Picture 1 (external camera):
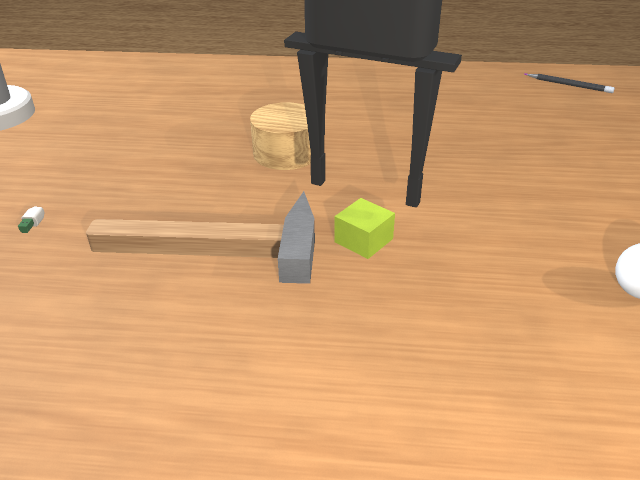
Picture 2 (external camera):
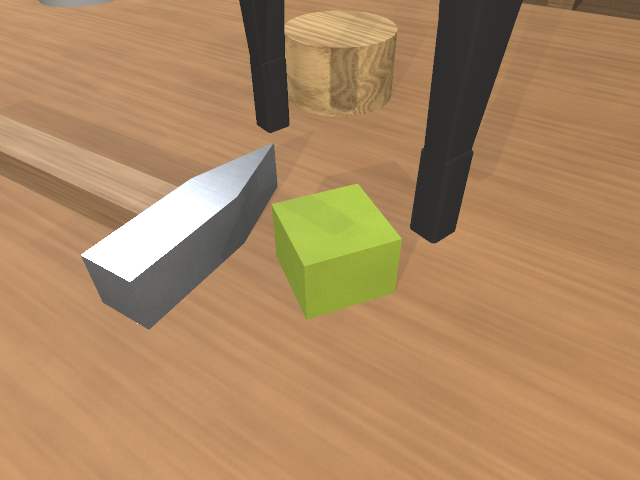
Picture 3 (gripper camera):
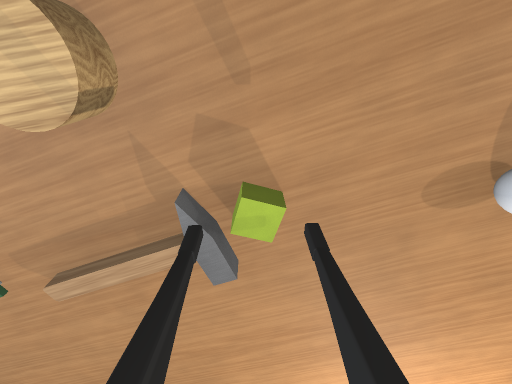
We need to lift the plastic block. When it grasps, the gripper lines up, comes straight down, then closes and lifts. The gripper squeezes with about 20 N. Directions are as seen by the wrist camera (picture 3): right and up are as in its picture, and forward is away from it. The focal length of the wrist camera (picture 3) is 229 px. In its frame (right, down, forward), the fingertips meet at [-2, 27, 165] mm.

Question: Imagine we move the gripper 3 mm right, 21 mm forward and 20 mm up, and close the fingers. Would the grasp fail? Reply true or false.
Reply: false
